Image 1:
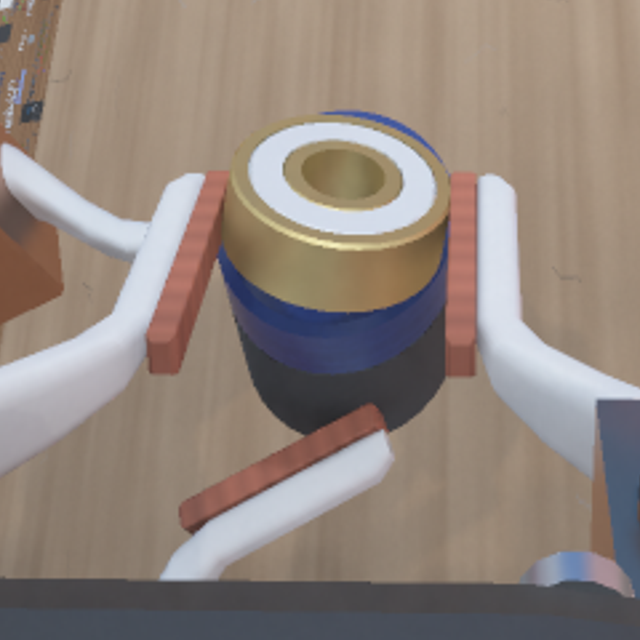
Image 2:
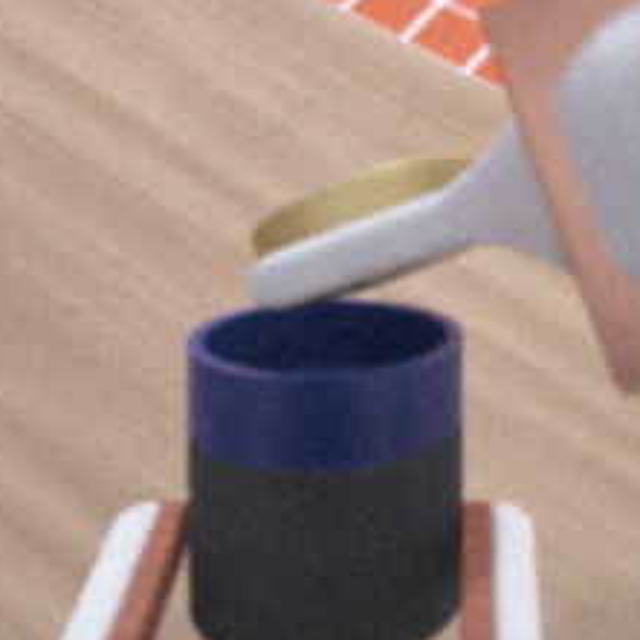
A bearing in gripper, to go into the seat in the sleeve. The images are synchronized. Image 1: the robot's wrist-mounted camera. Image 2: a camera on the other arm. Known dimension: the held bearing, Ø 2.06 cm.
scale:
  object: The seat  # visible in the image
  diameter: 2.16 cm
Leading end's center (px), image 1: (332,233)
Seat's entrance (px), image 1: (336,214)
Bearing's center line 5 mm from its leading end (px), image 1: (341,185)
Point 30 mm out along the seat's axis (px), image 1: (309,22)
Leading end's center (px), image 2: (386,266)
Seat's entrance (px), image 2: (326,334)
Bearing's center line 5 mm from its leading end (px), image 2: (368,212)
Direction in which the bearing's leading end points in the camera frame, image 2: [0.33, 0.90, -0.29]
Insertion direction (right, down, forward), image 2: [0.00, 1.00, 0.06]
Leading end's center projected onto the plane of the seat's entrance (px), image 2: (386,339)
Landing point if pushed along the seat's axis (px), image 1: (337,268)

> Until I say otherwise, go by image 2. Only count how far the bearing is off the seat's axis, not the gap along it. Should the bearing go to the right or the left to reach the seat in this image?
The left

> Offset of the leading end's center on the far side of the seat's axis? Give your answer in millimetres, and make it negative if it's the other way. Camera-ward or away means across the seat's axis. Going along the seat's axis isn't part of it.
-2

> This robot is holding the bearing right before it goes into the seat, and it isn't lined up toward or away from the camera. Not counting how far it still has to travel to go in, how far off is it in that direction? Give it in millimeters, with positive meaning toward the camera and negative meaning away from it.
+2 mm

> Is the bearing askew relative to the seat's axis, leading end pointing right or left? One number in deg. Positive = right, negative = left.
17

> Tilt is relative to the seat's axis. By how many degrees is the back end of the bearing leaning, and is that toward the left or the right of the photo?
17°, toward the left.

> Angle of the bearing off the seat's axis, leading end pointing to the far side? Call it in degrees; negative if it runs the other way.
-23

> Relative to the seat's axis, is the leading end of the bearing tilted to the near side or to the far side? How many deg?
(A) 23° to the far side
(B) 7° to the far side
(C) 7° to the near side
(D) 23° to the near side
D
